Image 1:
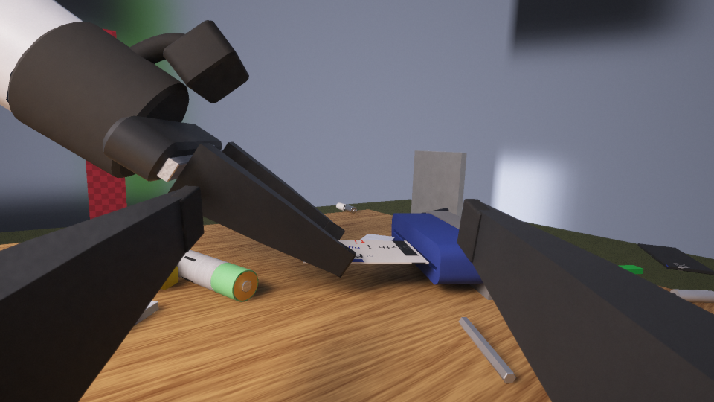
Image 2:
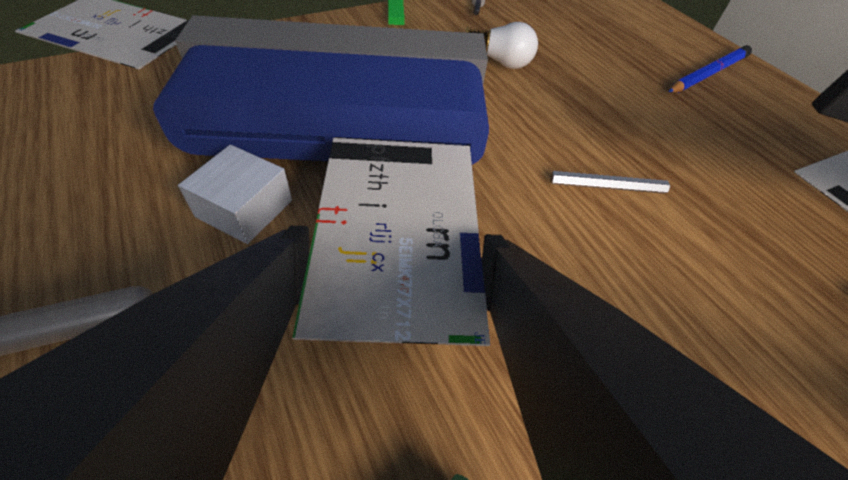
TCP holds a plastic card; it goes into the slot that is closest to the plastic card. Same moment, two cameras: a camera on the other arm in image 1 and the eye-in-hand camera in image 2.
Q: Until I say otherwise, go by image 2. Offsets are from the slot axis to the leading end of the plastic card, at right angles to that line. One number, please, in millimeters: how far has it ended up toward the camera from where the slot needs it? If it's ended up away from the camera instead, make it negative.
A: +4.7 mm
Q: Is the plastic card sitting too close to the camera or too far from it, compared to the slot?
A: Too close
